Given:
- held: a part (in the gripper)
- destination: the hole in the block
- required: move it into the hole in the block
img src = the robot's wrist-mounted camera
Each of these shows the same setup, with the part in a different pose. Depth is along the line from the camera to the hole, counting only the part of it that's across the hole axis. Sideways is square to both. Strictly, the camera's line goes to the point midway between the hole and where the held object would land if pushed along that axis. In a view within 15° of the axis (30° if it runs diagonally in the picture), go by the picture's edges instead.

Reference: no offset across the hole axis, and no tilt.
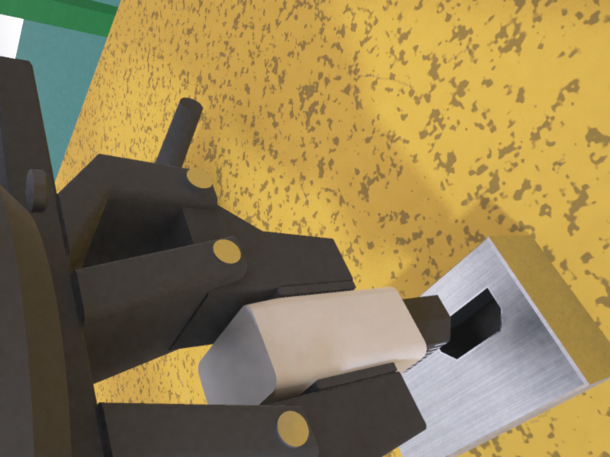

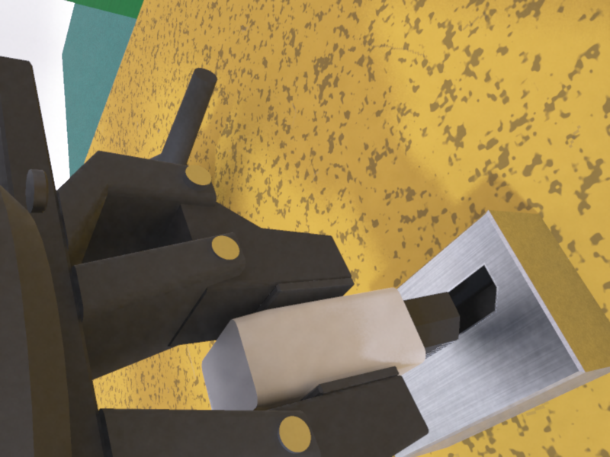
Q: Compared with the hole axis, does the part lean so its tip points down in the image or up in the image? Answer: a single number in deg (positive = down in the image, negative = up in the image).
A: -6
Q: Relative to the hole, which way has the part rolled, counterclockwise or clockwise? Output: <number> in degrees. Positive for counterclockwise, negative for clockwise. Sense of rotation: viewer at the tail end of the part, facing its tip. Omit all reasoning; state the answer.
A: -3
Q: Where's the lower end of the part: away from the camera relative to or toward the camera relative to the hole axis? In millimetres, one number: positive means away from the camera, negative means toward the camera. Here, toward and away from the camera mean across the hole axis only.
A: 1.2
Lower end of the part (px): (429,331)

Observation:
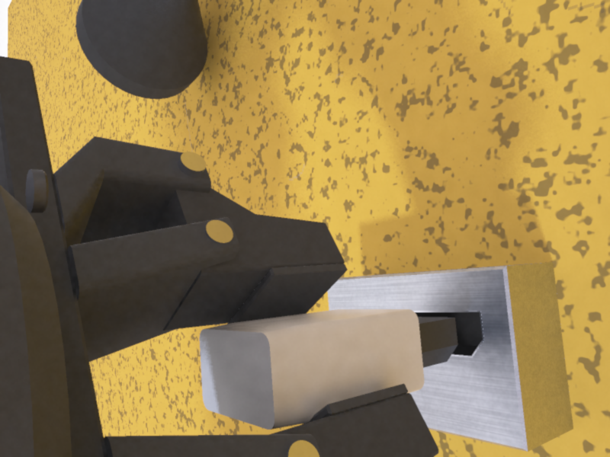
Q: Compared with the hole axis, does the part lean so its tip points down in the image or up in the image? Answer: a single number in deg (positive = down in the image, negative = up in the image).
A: 0
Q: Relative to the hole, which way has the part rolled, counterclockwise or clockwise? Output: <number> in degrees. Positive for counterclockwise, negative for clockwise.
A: 0
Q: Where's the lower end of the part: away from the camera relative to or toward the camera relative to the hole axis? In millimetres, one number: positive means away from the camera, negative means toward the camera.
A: -0.1
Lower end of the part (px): (418,337)

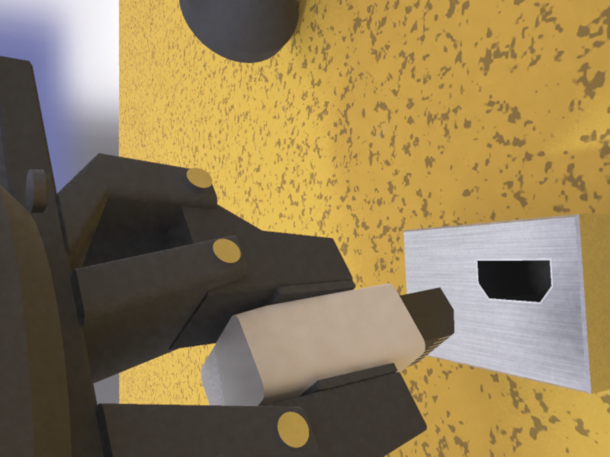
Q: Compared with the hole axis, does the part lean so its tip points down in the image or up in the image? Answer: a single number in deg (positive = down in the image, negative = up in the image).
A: -5
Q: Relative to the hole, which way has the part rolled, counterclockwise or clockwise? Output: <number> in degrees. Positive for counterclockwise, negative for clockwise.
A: 34
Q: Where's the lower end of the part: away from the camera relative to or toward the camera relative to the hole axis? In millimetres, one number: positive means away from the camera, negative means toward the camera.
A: 3.6
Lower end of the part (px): (424,330)

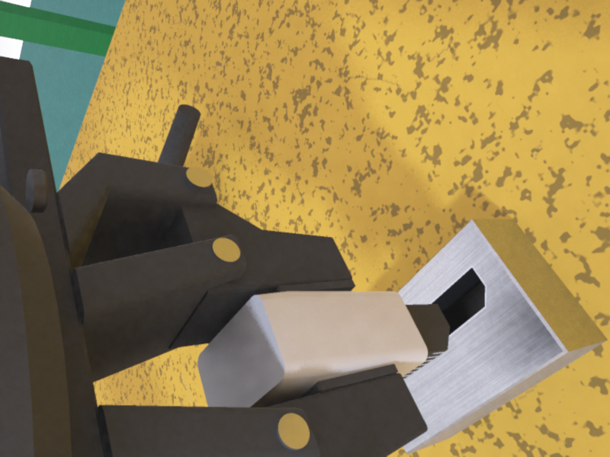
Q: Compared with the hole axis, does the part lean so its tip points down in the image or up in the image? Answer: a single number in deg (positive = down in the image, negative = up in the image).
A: 4
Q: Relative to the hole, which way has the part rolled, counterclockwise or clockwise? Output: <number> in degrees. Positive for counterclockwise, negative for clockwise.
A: -2
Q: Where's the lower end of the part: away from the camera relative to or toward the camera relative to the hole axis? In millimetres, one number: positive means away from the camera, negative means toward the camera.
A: -3.2
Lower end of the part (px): (415,346)

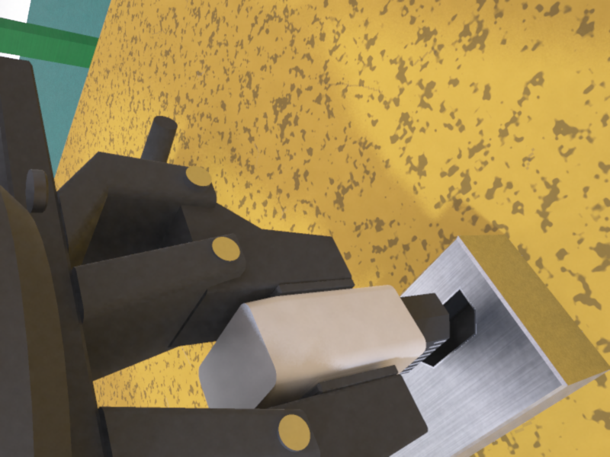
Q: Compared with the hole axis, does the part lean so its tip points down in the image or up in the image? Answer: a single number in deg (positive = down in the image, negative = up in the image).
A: 0
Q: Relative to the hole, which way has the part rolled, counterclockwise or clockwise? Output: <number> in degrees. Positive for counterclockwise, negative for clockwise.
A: 0
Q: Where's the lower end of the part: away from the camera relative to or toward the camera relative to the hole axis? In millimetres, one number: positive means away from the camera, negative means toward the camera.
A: -0.1
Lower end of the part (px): (418,337)

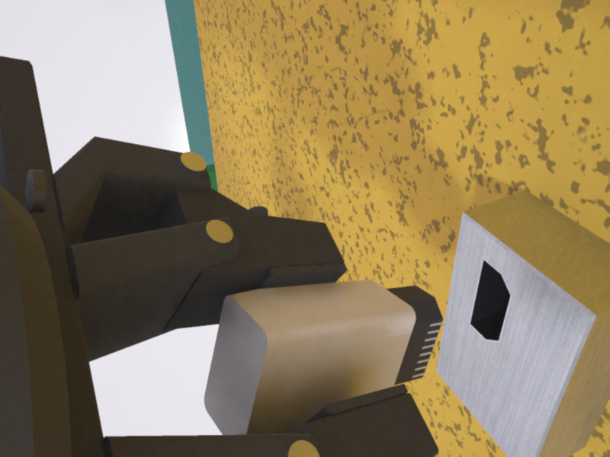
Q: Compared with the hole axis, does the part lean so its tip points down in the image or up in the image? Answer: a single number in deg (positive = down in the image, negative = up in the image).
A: 8
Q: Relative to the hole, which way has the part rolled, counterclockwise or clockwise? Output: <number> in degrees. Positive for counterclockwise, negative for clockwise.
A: 9
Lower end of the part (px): (418,337)
